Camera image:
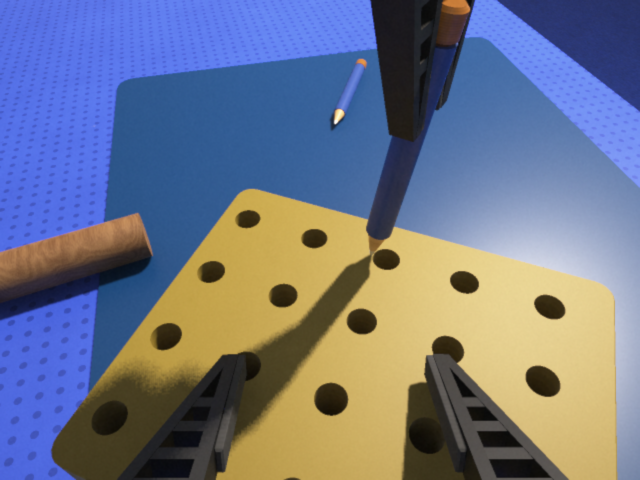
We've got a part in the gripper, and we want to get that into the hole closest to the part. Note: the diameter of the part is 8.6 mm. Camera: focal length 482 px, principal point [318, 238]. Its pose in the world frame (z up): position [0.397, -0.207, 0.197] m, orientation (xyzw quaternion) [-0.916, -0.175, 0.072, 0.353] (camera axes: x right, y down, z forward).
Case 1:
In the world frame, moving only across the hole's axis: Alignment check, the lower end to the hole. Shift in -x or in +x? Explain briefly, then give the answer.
Move right ≈ 5.4 mm, along [0.98, 0.20, 0.00]
Move away from the camera ≈ -1.1 mm, along [-0.20, 0.98, 0.00]
x: 5.4 × 0.98 + -1.1 × -0.2 = 5.5 mm
Final answer: +x

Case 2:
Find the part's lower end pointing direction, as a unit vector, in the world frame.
[-0.12, -0.02, -0.99]

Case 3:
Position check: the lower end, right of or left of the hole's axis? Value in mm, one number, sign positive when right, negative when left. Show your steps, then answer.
Lower end at [371, 254], hole at [386, 259]
Gap along the axis ≈ 0.2 mm
Pushed straight in, it lands at [371, 254]
Its miss has a component of 15.7 px left
Scale that way ≈ 2.91 px/mm
Offset = 15.7 / 2.91 = 5.4 mm
Final answer: -5.4

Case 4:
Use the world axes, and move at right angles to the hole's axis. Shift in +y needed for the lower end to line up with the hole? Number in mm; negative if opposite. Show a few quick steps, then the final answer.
Move right ≈ 5.4 mm, along [0.98, 0.20, 0.00]
Move away from the camera ≈ -1.1 mm, along [-0.20, 0.98, 0.00]
y: 5.4 × 0.2 + -1.1 × 0.98 = 0.0 mm
Final answer: 0.0

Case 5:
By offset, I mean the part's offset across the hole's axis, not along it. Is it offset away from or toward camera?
Away

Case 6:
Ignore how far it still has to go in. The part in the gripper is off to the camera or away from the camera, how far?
Away from the camera, 1.1 mm.

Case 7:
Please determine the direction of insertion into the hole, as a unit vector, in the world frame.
[0.00, 0.00, -1.00]

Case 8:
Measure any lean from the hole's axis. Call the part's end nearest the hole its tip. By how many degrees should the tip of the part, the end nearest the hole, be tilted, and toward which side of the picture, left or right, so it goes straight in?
7° to the right

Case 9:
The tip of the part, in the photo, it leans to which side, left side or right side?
left

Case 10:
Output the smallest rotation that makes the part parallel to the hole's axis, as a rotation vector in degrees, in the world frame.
[1, -7, 0]

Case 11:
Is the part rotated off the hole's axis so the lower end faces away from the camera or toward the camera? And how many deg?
0 degrees

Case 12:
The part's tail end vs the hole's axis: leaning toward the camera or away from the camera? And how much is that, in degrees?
0 degrees
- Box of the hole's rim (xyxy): [372, 248, 400, 270]
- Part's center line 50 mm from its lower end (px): [407, 139]
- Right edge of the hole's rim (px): [400, 261]
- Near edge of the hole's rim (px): [385, 269]
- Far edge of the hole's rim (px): [387, 249]
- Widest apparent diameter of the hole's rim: 28 px
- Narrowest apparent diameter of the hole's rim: 21 px
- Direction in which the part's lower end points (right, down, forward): [-0.12, 0.65, 0.75]
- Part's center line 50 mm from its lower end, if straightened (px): [384, 135]
